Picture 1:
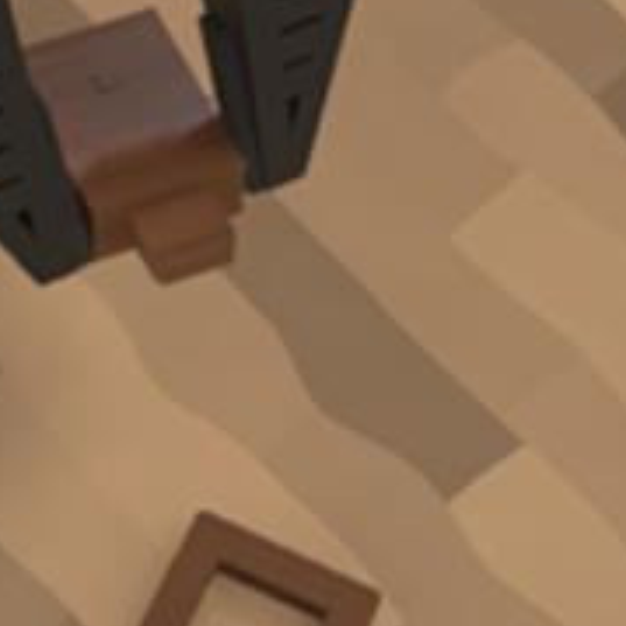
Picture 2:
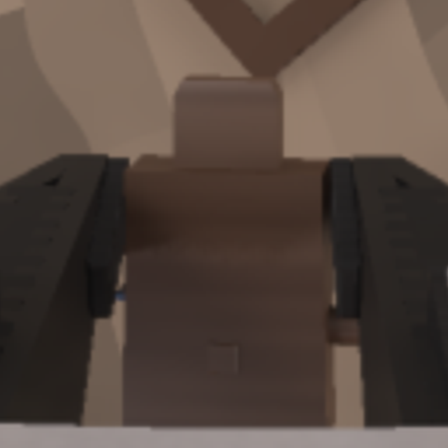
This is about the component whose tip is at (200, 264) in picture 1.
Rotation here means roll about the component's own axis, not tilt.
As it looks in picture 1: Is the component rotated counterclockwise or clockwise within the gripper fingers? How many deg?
Clockwise, 7.4°
